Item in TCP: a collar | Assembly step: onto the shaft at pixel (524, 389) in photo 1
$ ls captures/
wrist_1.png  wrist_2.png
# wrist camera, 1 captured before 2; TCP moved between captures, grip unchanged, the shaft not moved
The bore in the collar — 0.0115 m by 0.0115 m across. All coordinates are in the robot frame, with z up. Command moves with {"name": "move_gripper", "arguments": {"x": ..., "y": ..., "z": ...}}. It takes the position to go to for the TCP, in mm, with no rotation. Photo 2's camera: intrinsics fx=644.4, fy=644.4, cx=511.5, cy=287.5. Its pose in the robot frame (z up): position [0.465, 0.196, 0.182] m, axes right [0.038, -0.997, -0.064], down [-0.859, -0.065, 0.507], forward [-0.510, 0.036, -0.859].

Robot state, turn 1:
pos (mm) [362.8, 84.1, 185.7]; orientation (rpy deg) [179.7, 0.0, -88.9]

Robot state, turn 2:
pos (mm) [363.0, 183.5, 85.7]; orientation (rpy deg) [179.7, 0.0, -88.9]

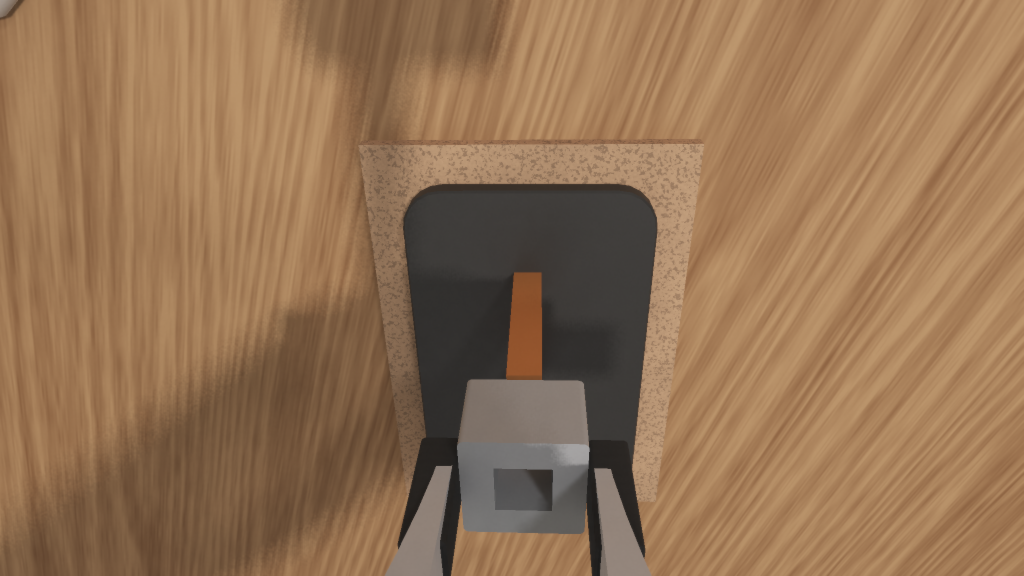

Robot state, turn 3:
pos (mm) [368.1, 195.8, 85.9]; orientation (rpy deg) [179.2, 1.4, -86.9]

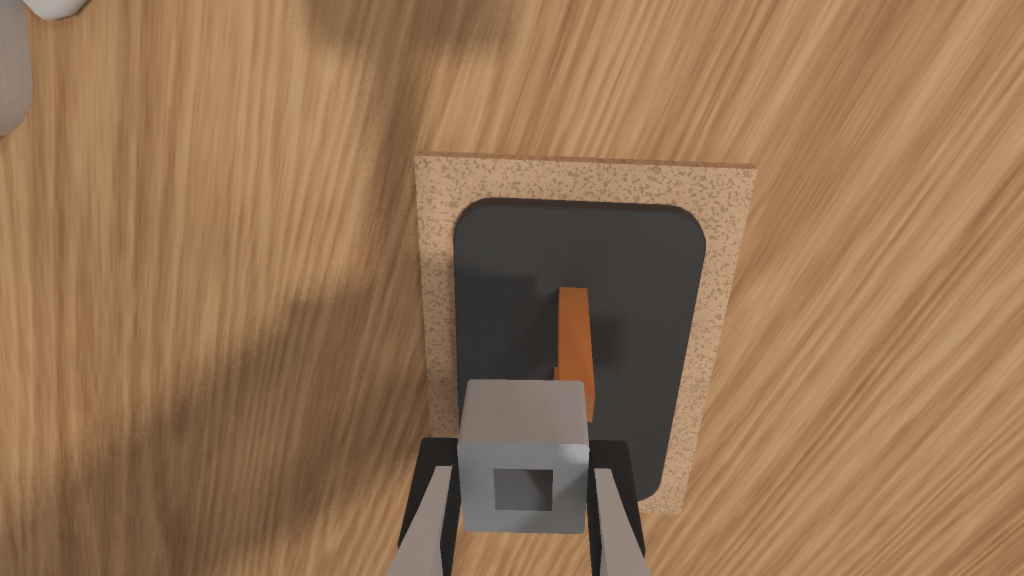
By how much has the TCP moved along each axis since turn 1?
[5.3, 111.7, -99.8]
